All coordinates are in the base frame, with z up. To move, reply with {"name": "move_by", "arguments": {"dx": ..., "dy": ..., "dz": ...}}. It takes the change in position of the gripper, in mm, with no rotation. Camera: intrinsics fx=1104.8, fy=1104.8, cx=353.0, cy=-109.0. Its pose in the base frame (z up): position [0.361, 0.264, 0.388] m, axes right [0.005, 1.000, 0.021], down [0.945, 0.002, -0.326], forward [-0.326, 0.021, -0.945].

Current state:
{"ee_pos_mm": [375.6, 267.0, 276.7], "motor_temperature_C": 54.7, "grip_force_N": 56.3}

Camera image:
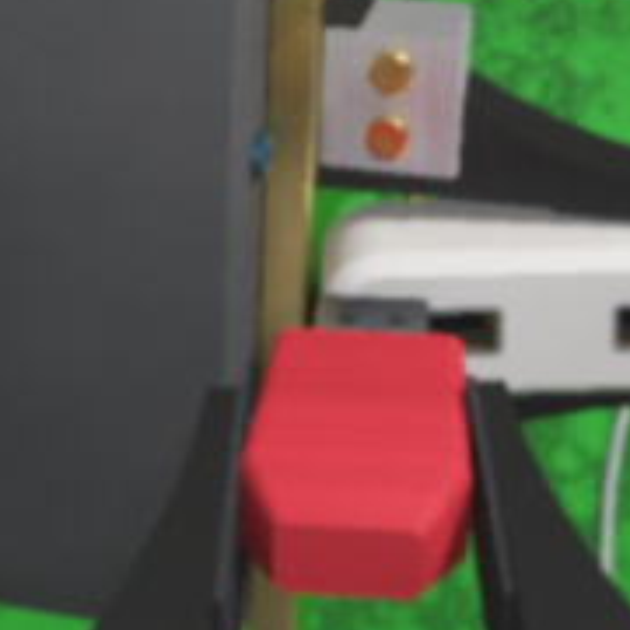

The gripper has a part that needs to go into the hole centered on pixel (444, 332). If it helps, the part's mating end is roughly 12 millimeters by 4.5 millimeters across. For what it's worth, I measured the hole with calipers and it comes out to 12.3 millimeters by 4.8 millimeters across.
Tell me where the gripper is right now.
[375.6, 267.0, 276.7]
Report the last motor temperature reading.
54.7 C
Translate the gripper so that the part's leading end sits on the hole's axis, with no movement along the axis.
{"name": "move_by", "arguments": {"dx": 3.6, "dy": 8.1, "dz": -1.9}}
